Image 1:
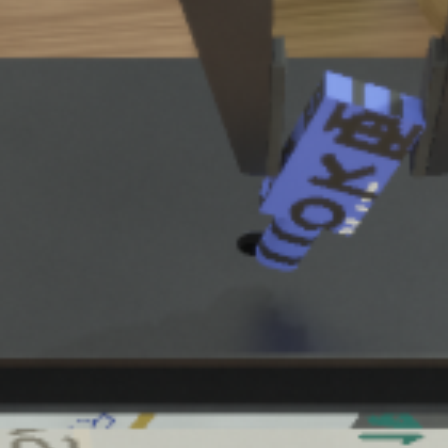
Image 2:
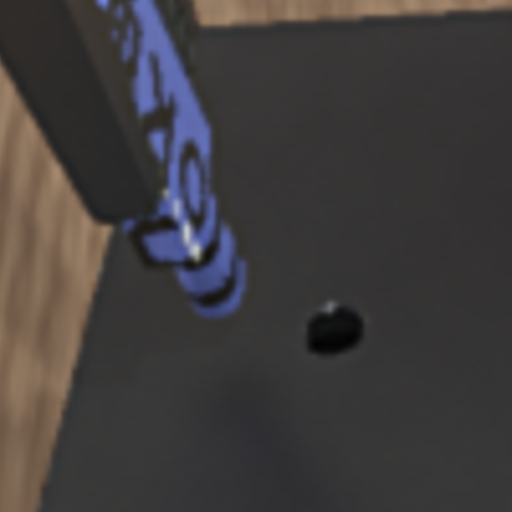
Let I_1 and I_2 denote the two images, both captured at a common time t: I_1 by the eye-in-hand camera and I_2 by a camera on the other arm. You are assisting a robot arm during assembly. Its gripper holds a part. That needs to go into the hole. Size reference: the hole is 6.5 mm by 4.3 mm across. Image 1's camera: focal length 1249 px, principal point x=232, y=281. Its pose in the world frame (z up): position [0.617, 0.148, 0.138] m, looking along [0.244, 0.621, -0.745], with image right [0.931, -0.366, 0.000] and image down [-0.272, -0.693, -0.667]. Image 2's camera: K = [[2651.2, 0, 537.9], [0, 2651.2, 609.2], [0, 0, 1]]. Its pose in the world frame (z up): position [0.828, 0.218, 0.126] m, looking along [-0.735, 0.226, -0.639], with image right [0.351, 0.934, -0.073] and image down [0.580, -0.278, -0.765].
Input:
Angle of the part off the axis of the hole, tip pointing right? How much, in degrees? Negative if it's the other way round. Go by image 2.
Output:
10
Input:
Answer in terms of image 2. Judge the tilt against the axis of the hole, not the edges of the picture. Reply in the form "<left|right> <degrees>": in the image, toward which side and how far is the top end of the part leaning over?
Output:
left 10
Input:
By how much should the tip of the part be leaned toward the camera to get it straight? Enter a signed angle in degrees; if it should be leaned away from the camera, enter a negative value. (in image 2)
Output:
18°
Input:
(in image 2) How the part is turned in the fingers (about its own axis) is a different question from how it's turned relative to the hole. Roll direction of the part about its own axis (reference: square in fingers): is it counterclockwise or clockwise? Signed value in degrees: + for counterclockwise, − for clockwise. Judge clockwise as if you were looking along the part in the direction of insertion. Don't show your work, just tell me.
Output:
-4
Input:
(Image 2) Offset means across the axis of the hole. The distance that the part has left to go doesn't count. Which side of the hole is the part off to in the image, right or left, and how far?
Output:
Left, 8 mm
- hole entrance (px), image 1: x=261, y=243
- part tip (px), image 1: x=276, y=257
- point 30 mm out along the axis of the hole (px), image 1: x=265, y=67
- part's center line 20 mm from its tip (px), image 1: x=336, y=161
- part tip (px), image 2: x=219, y=287
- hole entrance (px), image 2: x=333, y=329
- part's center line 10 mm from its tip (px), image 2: x=178, y=200
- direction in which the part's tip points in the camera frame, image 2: [0.19, 0.51, 0.84]
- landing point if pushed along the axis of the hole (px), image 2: x=230, y=348
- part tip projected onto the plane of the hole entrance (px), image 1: x=275, y=285
